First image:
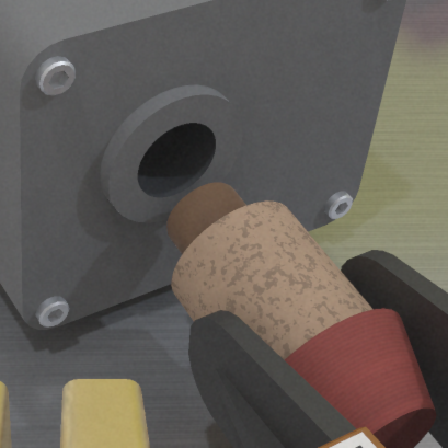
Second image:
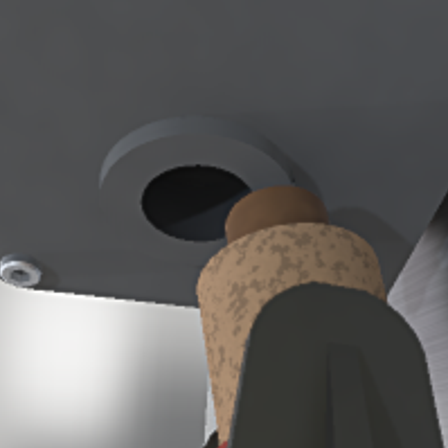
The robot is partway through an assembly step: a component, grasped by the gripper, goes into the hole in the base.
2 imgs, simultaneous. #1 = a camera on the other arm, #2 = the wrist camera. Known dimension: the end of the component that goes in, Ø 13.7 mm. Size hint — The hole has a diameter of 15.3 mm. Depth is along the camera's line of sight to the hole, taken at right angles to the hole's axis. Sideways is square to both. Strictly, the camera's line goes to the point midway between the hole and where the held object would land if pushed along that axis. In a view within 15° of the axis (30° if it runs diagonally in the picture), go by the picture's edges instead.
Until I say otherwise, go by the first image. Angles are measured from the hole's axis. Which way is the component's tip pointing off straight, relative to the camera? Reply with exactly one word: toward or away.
toward
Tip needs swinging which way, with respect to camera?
Away from the camera.
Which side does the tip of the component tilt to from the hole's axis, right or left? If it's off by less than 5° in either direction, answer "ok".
ok
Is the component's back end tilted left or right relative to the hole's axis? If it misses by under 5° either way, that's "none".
none
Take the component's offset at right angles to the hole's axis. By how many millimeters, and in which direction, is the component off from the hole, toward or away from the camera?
10 mm away from the camera
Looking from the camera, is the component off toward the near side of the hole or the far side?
Far side
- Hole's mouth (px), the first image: (177, 160)
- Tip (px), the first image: (199, 210)
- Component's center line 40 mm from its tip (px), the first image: (340, 393)
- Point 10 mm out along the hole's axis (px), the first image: (210, 196)
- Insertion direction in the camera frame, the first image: [-0.48, -0.57, 0.67]
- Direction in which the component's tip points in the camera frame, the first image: [-0.47, -0.65, 0.59]
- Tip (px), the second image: (276, 218)
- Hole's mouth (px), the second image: (198, 205)
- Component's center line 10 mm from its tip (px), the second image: (288, 280)
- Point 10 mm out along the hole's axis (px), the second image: (199, 265)
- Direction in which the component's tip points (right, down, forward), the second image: [-0.18, -0.89, 0.42]
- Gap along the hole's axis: 3 mm
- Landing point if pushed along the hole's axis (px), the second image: (274, 199)
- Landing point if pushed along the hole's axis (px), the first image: (188, 198)
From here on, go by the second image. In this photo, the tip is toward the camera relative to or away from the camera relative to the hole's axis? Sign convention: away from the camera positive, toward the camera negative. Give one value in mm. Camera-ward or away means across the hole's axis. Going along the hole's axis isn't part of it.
-1
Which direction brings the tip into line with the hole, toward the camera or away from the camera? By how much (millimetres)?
Away, 1 mm
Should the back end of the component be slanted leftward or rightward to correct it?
It should be slanted leftward.
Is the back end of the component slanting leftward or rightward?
It slants rightward.
